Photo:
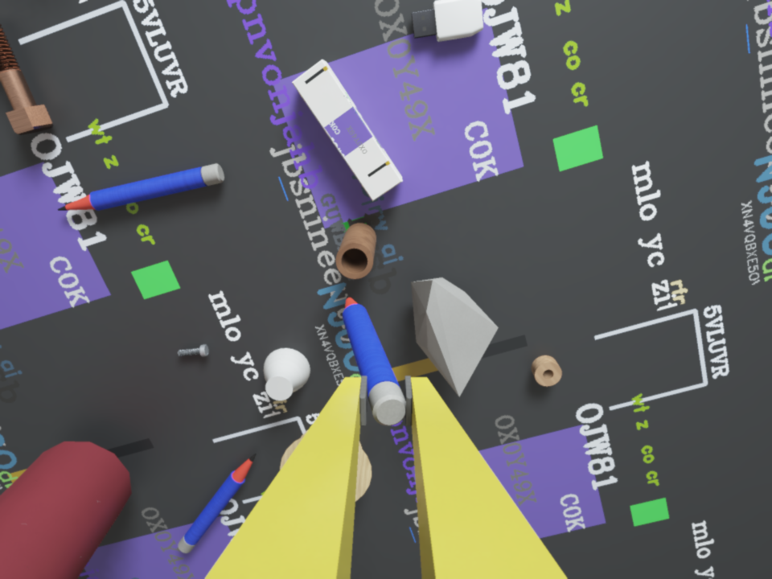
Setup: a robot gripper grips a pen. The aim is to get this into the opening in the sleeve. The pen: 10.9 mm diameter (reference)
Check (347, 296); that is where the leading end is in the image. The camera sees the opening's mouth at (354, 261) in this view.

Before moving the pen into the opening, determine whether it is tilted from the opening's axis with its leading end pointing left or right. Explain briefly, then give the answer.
Leading end at (347, 296)
50 mm back along its center line: (364, 341)
If it were straight, that would be at (336, 340)
The difference has a component of 27.2 px right
At about 2.58 px/mm, that's 27.2 / 2.58 = 10.5 mm
Its tail end leans asin(10.5 / 50) = 12° that way, so its leading end points left
Answer: left

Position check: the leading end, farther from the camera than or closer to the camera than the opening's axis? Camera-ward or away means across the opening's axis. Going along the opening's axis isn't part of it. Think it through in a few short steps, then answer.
Leading end at (347, 296), opening at (354, 261)
Gap along the axis ≈ 27.6 mm
Pushed straight in, it lands at (352, 279)
Its miss has a component of 18.0 px farther from the camera
Scale that way ≈ 1.84 px/mm
Offset = 18.0 / 1.84 = 9.8 mm
Answer: farther
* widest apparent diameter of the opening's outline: 27 px
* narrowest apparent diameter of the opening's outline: 25 px
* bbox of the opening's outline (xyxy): [341, 248, 367, 273]
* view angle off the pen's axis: 22°
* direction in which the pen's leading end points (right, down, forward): [-0.20, -0.34, 0.92]
